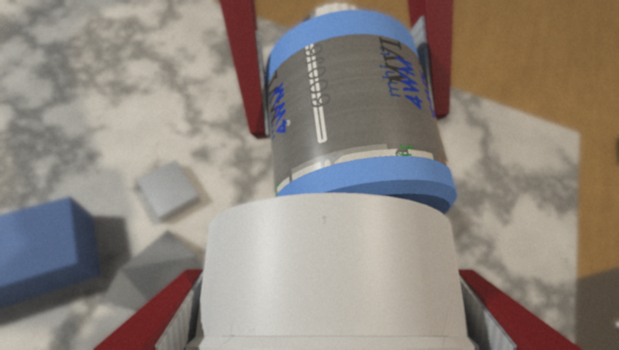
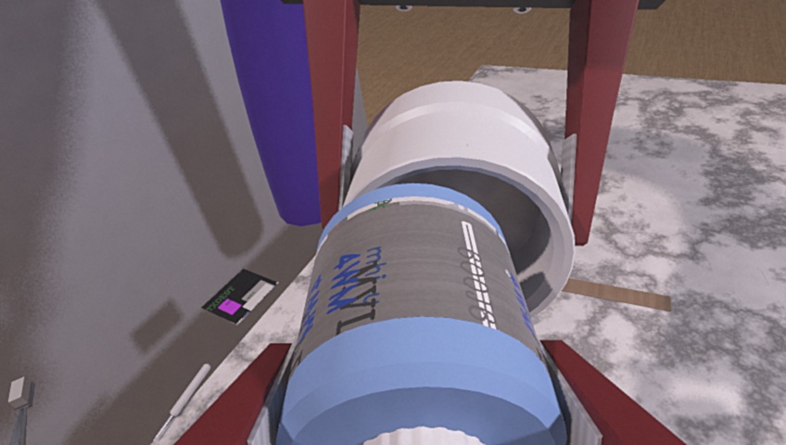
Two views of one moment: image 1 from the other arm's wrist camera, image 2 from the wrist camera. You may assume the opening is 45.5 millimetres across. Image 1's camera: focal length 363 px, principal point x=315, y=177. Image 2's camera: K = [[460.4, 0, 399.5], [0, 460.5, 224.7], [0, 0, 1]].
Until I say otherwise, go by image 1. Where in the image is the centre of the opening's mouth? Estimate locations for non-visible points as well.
x=328, y=234
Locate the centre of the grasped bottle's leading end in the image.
x=366, y=222
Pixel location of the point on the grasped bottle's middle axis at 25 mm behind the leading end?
x=350, y=129
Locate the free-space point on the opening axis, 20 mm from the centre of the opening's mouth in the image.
x=327, y=157
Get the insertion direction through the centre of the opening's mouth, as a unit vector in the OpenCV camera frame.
[0.00, 0.91, -0.40]
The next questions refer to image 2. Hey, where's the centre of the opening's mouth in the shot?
x=450, y=261
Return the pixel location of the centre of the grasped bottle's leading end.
x=411, y=259
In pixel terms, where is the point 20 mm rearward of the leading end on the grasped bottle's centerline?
x=414, y=328
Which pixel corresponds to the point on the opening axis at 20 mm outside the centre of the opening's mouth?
x=449, y=329
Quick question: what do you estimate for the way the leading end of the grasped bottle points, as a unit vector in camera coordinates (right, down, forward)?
[-0.01, -0.58, 0.82]
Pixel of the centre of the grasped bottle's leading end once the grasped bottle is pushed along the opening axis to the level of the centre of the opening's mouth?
x=412, y=253
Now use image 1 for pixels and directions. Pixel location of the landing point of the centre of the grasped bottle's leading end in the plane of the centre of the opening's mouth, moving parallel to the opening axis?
x=367, y=232
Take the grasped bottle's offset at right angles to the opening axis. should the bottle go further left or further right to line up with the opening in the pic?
further left
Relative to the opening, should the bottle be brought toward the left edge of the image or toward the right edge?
It should be brought toward the left edge.
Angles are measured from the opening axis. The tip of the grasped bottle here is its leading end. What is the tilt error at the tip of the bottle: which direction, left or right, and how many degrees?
Right, 6°
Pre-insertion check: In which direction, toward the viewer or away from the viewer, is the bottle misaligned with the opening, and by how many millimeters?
Toward the viewer, 1.0 mm
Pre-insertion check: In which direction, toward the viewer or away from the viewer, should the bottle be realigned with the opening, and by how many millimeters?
Away from the viewer, 1.0 mm
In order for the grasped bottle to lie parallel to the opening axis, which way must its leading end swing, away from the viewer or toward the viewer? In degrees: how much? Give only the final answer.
2° toward
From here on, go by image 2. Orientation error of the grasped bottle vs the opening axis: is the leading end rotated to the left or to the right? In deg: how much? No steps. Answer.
7° left
